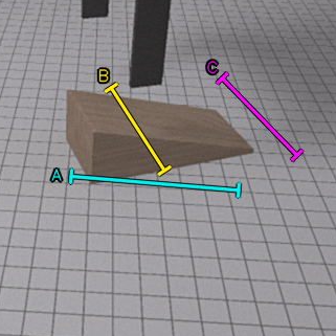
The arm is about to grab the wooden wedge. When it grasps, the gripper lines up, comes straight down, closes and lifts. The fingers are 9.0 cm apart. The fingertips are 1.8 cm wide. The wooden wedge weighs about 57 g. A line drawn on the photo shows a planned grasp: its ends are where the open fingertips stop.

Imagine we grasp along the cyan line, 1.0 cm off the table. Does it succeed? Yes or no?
No
